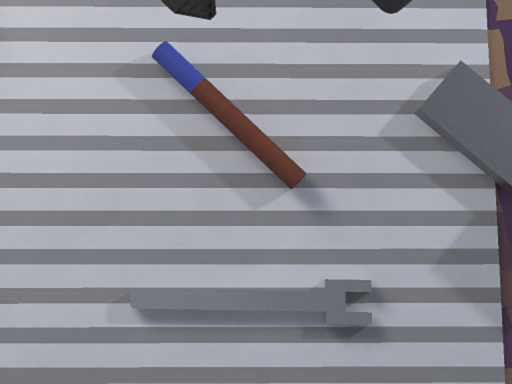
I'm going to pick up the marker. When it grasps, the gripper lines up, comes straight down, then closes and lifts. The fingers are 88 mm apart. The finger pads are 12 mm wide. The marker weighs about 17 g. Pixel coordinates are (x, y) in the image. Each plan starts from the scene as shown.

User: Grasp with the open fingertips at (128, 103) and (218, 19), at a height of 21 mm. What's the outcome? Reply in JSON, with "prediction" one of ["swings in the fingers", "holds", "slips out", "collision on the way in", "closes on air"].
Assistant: {"prediction": "closes on air"}

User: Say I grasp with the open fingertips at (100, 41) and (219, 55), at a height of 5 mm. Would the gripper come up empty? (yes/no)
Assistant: yes

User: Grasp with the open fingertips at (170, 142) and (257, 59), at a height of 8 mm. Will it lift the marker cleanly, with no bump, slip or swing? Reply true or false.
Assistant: true

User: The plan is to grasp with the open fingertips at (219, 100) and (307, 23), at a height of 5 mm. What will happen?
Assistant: A finger hits the marker on the way in.

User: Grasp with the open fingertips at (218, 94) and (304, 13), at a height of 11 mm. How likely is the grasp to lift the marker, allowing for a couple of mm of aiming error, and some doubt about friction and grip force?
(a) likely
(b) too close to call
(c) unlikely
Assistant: c
